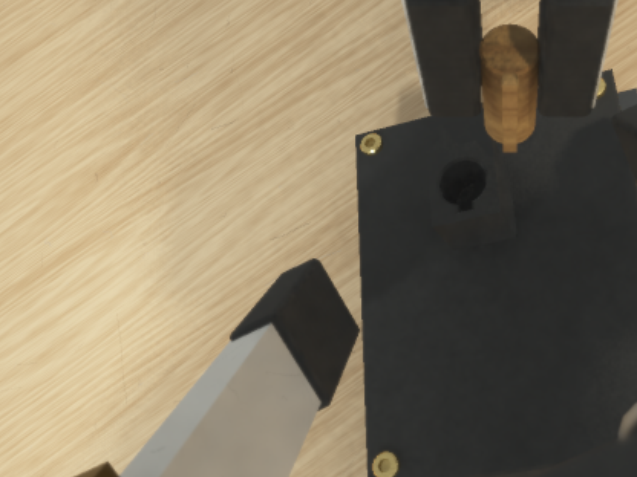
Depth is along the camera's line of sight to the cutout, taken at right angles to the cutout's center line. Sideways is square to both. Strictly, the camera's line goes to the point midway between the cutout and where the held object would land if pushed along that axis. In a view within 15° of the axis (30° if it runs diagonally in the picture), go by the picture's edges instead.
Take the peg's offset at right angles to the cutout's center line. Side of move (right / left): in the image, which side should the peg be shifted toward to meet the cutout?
Left

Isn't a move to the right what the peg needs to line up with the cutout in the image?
No

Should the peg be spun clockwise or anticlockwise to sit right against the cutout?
anticlockwise

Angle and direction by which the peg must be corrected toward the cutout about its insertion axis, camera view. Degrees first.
7° counterclockwise

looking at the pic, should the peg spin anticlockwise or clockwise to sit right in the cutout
anticlockwise

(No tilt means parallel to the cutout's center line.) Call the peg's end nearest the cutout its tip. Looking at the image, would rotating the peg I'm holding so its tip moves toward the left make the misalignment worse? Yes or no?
Yes

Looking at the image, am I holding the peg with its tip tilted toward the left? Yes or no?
Yes

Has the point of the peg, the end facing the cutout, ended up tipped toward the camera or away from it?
Away from it
